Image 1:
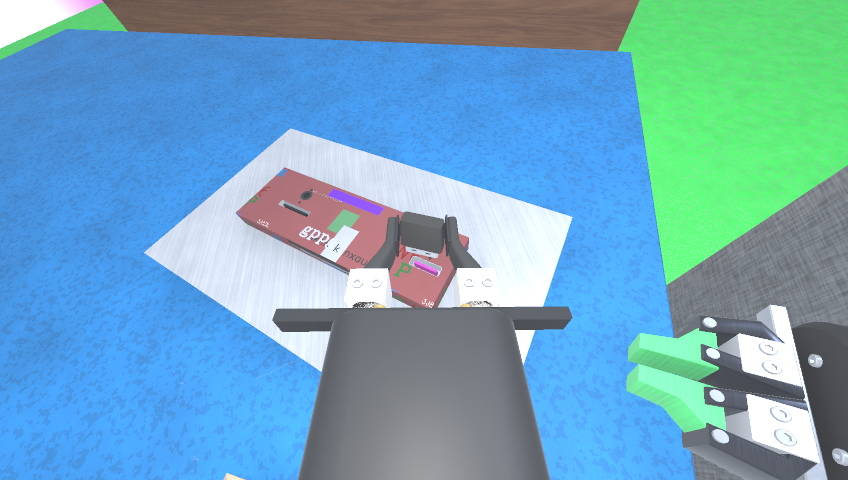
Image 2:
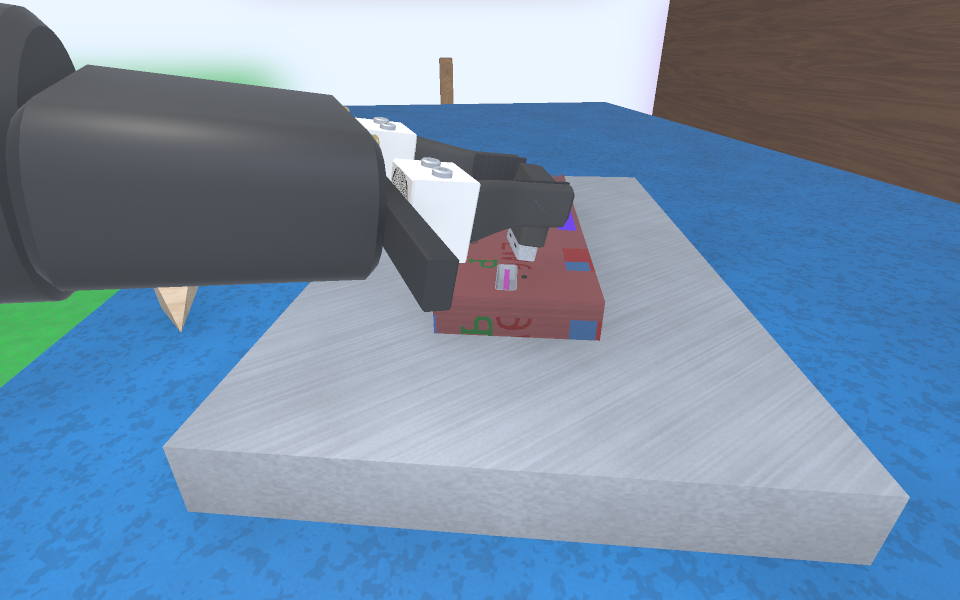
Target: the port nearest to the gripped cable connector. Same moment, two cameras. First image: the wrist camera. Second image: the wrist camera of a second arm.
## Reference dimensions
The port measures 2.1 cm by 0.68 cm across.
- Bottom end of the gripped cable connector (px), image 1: [422, 251]
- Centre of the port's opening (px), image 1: [425, 265]
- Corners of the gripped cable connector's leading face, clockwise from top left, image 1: [408, 244], [439, 251], [437, 258], [405, 251]
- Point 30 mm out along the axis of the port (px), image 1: [420, 240]
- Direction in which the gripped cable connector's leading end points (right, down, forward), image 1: [0.00, 0.67, 0.74]
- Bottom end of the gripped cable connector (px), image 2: [519, 248]
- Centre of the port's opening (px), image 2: [506, 276]
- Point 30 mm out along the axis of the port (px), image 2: [509, 193]
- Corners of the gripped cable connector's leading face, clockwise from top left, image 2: [506, 236], [522, 238], [534, 262], [516, 260]
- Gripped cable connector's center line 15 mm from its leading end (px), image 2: [529, 208]
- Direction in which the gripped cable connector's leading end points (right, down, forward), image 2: [-0.18, 0.87, 0.46]
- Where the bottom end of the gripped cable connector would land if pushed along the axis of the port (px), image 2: [518, 273]
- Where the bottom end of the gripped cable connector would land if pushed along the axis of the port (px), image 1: [423, 258]
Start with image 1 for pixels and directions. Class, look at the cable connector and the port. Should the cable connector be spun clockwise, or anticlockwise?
clockwise
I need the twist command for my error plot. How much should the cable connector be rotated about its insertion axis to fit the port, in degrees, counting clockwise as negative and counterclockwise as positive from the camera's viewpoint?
-12°
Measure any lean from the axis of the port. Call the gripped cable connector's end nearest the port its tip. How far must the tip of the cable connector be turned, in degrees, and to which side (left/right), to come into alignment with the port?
6 degrees, right
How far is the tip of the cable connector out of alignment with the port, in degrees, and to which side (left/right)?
6 degrees, left
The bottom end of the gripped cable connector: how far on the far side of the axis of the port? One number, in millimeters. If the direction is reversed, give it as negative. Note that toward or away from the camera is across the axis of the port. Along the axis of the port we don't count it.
5.5
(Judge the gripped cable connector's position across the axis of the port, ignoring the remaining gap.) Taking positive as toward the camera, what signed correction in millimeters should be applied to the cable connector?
+5.5 mm
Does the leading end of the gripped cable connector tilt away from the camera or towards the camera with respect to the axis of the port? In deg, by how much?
8 degrees towards
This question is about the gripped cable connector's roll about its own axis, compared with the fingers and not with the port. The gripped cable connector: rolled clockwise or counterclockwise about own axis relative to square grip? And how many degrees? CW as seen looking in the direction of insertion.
18 degrees clockwise
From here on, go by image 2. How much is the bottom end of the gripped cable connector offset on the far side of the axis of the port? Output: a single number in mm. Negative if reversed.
3.4
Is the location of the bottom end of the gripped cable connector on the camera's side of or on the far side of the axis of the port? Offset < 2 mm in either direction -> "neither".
Far side
